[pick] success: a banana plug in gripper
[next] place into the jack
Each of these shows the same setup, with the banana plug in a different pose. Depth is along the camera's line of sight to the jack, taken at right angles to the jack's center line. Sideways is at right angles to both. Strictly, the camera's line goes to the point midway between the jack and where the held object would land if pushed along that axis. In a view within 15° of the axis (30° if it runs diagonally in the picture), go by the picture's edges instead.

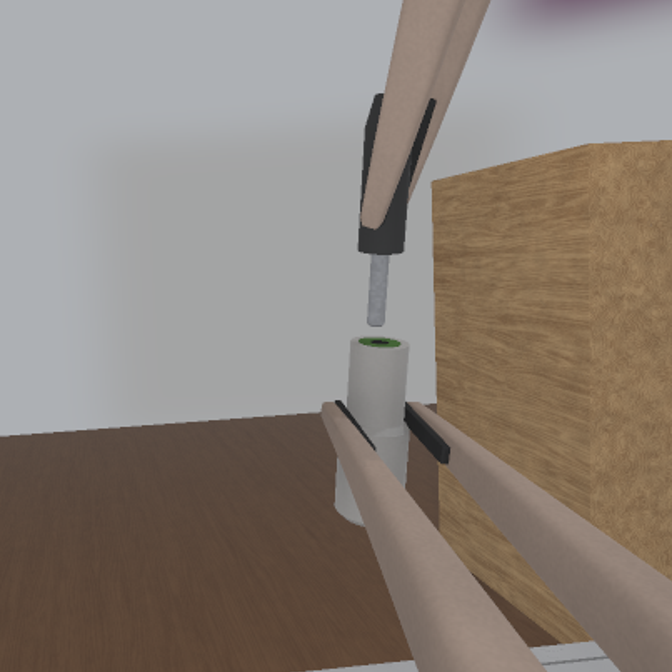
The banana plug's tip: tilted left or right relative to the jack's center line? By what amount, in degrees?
0°

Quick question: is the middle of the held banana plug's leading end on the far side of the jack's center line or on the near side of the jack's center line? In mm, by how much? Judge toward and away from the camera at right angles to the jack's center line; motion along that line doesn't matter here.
0 mm
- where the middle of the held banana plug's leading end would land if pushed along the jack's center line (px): (374, 341)

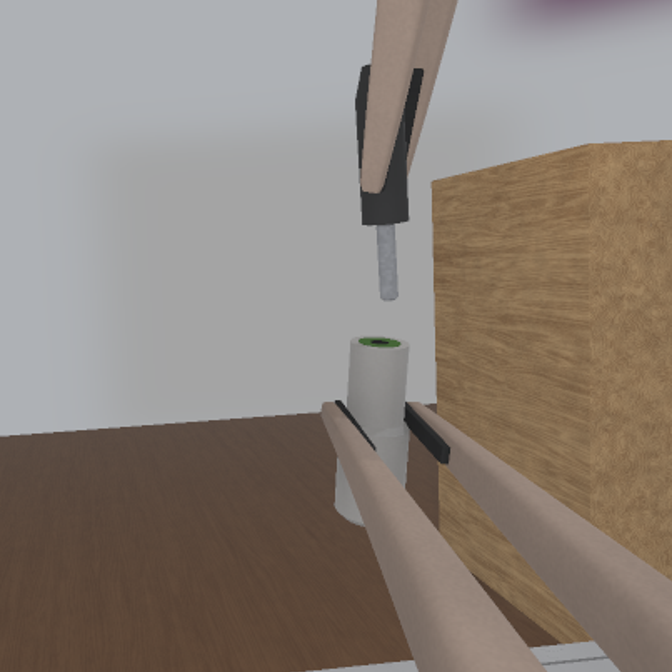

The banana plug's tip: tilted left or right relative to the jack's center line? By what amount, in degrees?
6° right

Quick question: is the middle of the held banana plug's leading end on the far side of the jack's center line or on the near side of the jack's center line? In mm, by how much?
0 mm
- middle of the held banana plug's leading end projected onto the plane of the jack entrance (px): (386, 343)

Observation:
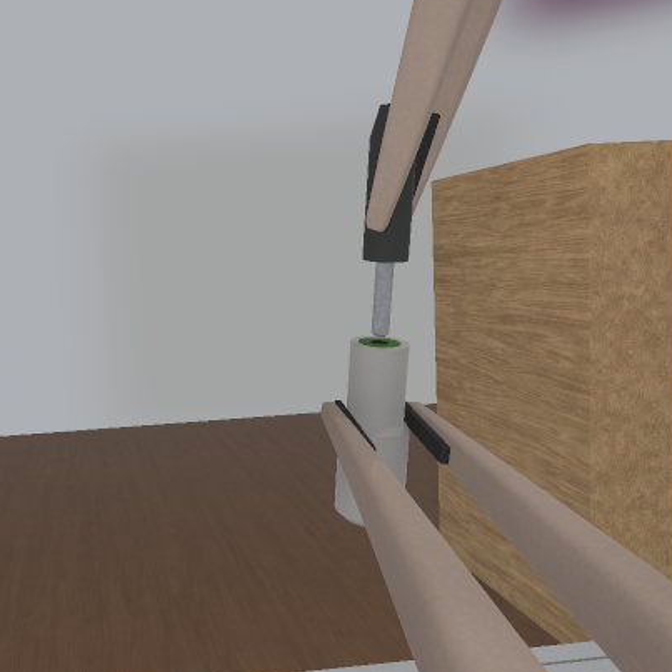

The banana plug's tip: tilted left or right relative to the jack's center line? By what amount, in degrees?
0°

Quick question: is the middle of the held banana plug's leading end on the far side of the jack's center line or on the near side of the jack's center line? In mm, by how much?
0 mm
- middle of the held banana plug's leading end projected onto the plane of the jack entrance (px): (379, 342)

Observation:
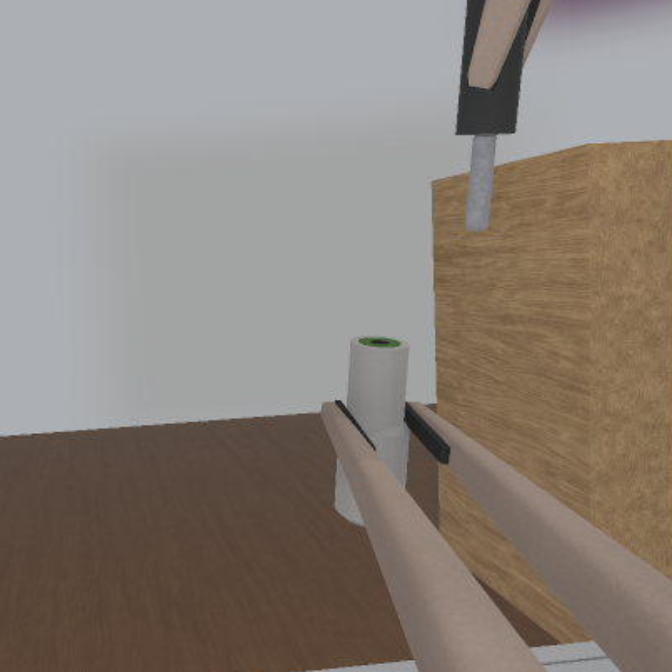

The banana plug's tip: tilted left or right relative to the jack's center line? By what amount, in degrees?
0°

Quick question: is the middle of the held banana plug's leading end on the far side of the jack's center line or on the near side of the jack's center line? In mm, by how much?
20 mm to the near side
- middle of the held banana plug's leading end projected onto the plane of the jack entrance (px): (462, 372)

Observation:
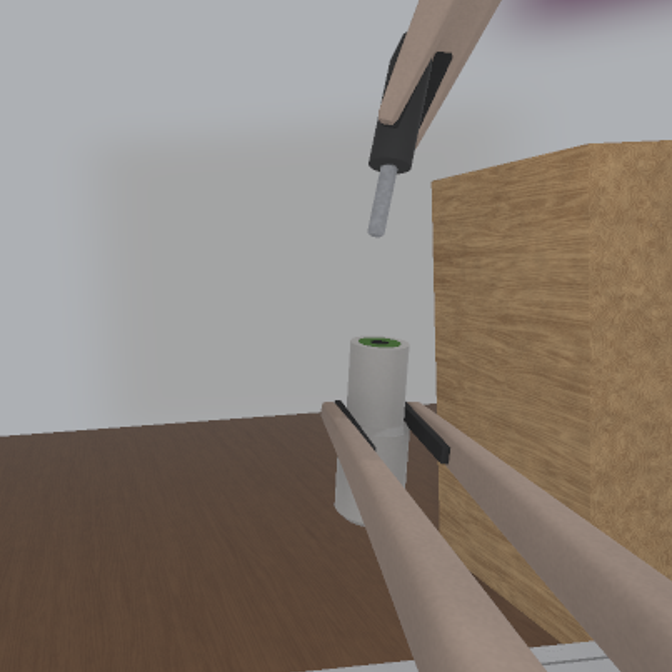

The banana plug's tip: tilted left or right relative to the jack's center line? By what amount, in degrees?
7° left

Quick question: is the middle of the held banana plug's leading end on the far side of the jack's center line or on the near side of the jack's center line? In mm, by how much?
9 mm to the far side
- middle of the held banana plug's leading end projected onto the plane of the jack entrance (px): (369, 333)

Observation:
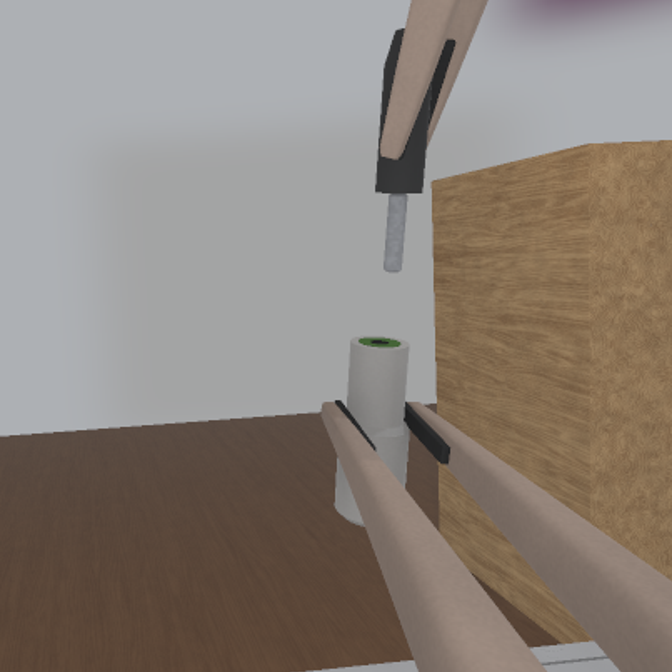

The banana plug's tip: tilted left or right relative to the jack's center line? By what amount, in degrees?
0°

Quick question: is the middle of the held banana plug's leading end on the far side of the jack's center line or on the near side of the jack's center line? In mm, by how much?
0 mm
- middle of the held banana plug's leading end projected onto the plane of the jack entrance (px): (387, 343)

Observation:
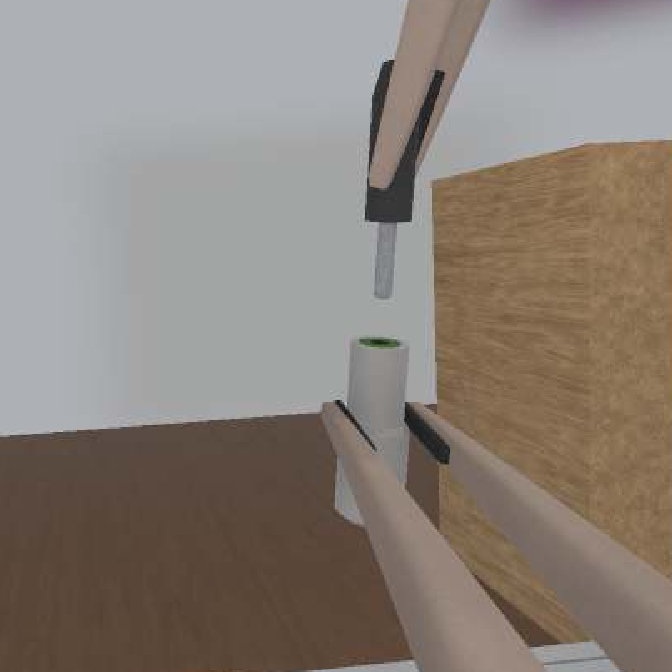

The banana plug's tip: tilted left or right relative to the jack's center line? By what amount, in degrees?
0°

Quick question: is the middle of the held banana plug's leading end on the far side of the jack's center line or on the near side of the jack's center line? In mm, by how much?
0 mm
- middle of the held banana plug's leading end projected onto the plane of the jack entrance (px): (379, 342)

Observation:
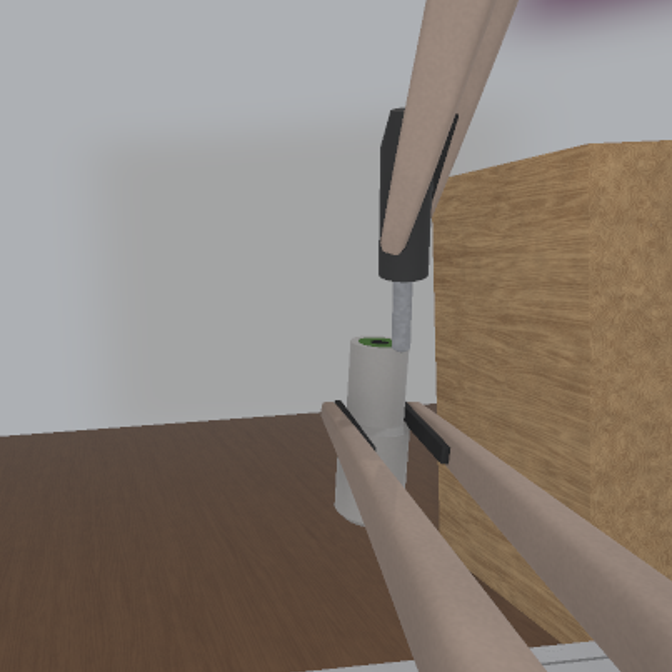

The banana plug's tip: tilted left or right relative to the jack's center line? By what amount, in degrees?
2° right

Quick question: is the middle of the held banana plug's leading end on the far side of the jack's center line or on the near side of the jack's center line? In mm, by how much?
7 mm to the near side
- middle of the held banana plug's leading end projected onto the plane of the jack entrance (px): (400, 351)
